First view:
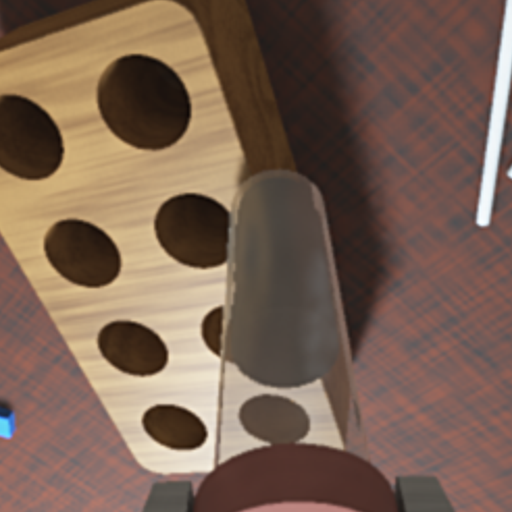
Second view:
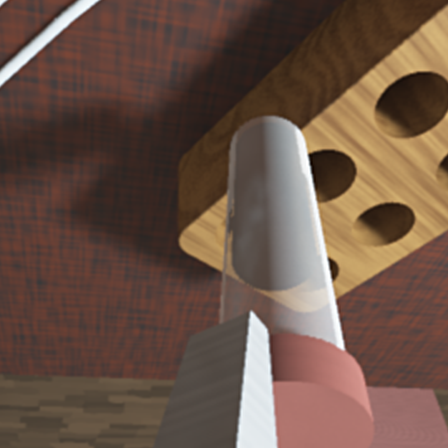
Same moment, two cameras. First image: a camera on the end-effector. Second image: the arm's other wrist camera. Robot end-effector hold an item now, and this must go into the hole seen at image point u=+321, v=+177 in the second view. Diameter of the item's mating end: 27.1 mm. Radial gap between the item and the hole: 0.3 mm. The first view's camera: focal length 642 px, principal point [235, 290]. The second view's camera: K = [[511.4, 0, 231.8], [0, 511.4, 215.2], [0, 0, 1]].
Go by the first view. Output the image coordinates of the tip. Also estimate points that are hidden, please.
[277, 210]
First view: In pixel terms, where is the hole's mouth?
[196, 232]
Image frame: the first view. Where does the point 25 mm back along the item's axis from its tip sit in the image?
[279, 256]
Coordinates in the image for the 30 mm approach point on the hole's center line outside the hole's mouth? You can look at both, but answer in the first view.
[168, 287]
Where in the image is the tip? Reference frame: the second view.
[267, 149]
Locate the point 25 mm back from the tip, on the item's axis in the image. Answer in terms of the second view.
[269, 185]
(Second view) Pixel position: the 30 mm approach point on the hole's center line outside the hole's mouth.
[338, 232]
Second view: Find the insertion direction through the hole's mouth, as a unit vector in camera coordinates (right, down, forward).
[-0.07, -0.69, 0.72]
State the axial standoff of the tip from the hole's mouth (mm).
2
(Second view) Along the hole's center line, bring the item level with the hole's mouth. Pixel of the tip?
[266, 145]
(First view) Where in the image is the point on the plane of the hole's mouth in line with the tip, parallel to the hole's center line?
[278, 206]
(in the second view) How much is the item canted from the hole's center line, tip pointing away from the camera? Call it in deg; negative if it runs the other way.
+10
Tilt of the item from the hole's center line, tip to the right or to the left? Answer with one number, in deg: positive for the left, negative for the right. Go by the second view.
-3
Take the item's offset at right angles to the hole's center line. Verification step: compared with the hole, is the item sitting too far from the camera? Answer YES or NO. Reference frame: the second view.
NO
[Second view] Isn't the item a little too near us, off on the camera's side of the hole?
Yes
